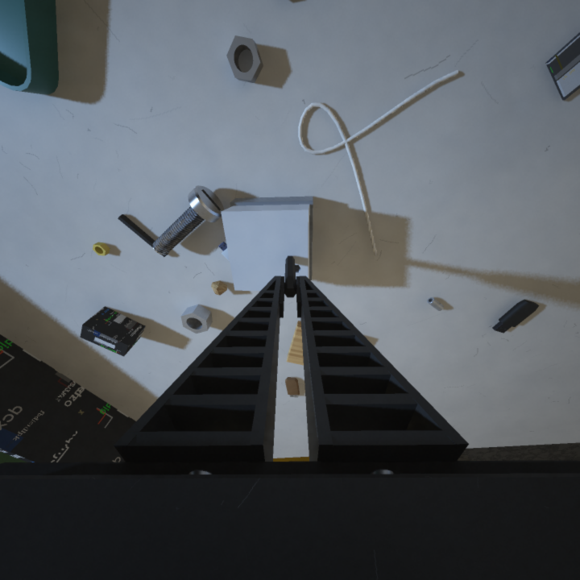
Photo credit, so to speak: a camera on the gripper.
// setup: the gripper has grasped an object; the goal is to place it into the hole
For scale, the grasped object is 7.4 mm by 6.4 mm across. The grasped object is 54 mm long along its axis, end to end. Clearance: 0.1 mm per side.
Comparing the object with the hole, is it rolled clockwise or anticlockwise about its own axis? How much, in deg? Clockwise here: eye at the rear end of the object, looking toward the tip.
Hard to tell from this view: probably between 25 degrees clockwise and 4 degrees anticlockwise. A closer look or another angle would help.

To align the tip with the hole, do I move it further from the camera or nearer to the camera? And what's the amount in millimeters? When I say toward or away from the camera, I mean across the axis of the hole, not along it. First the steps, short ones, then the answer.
Tip at [290, 259], hole at [296, 268]
Gap along the axis ≈ 1.5 mm
Pushed straight in, it lands at [290, 258]
Its miss has a component of 8.1 px nearer to the camera
Scale that way ≈ 1.14 px/mm
Offset = 8.1 / 1.14 = 7.1 mm
=> further, 7.1 mm

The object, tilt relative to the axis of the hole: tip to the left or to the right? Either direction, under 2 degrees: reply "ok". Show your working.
Tip at [290, 259]
50 mm back along its center line: [290, 290]
If it were straight, that would be at [281, 289]
The difference has a component of 8.9 px to the right
At about 1.66 px/mm, that's 8.9 / 1.66 = 5.4 mm
Its rear end leans asin(5.4 / 50) = 6° that way, so its tip points to the left
=> left

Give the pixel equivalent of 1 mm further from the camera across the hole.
1.1

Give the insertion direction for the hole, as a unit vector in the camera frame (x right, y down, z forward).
[0.11, -0.48, 0.87]

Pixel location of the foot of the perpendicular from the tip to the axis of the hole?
[296, 269]
